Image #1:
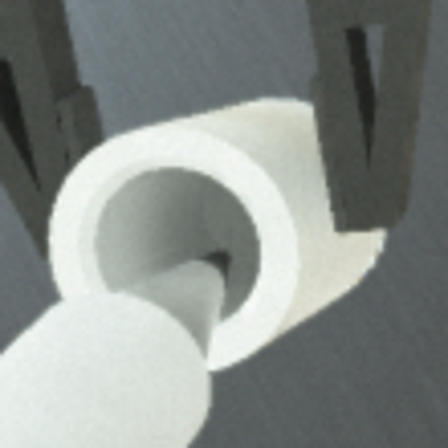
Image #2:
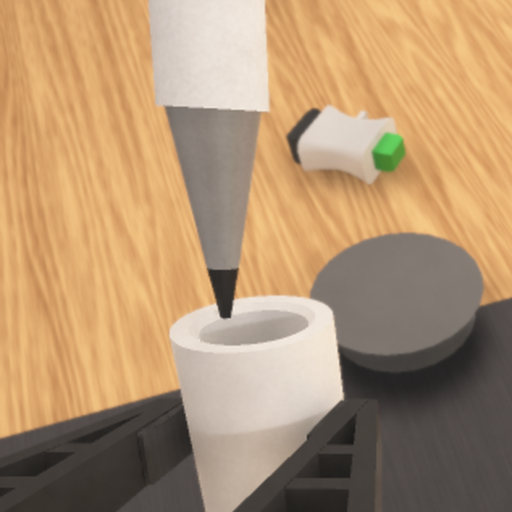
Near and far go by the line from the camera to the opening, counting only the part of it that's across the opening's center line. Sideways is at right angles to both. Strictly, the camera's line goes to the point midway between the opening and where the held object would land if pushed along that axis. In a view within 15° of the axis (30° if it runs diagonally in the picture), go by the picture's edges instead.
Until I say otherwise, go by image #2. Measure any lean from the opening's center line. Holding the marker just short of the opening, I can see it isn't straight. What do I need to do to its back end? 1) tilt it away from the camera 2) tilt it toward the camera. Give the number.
2
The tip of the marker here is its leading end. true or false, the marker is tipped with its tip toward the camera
true
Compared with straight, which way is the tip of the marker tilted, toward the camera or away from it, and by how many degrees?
Toward the camera, 9°
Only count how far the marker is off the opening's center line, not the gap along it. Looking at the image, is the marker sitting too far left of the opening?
Yes
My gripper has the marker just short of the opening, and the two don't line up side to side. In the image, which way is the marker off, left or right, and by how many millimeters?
Left, 4.0 mm
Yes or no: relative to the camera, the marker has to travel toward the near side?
Yes
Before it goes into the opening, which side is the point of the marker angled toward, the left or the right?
It's angled toward the left.
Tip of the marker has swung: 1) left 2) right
1
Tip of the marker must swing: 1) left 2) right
2
